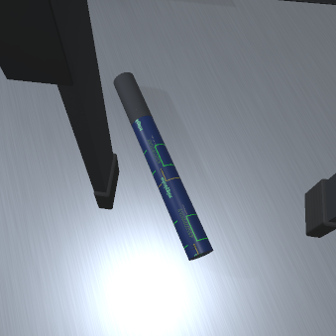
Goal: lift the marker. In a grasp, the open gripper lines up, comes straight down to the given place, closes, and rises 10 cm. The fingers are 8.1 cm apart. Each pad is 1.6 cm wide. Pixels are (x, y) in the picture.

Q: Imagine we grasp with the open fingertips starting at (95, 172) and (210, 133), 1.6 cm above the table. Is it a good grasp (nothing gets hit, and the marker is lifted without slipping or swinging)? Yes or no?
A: No
